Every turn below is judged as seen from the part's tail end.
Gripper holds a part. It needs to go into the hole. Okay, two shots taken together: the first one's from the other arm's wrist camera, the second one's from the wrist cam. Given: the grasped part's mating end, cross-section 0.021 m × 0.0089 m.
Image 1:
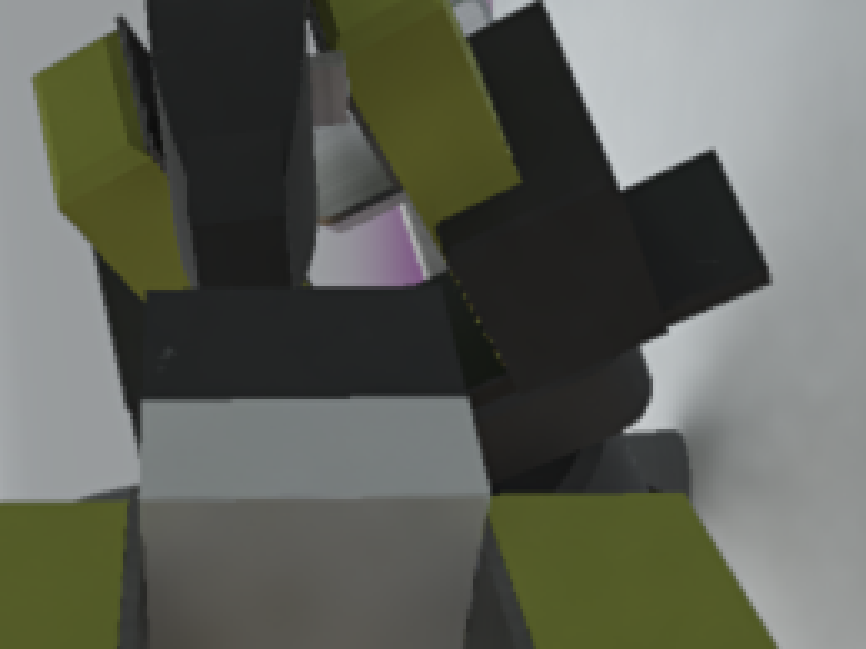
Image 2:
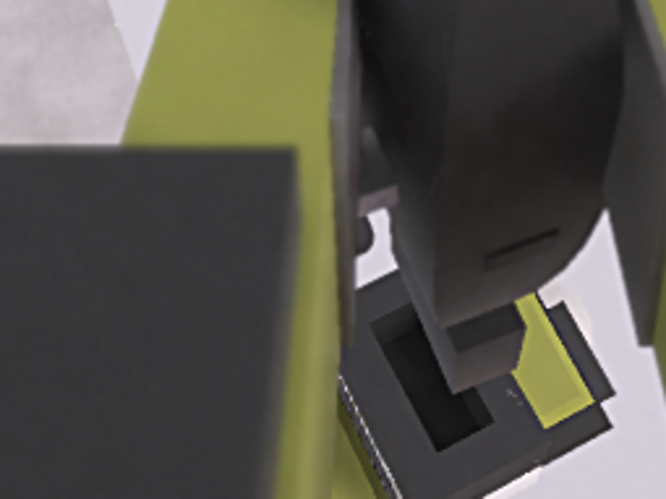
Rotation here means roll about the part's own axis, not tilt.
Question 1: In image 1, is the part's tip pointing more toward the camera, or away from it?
toward
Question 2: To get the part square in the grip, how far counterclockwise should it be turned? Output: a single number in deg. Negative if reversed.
-22
